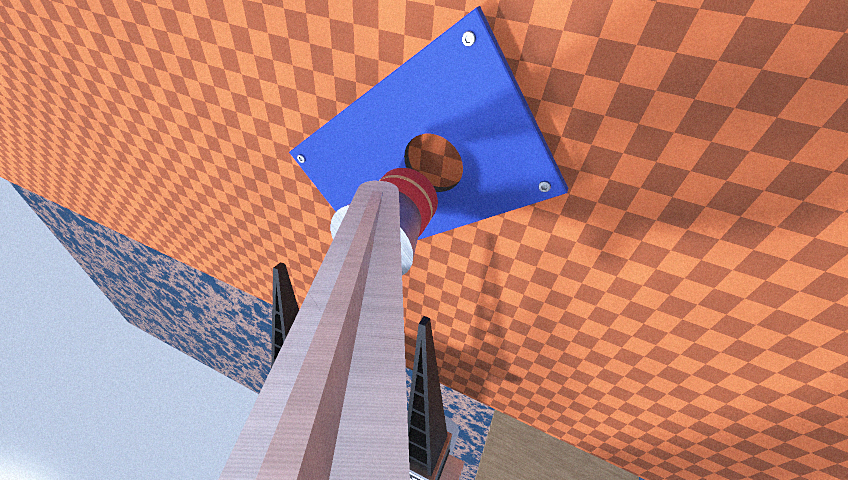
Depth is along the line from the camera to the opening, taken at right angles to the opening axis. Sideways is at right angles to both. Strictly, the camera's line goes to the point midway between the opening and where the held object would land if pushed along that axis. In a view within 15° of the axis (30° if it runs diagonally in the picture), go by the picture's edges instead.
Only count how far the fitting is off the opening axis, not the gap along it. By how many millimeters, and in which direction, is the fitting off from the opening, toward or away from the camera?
10.6 mm away from the camera
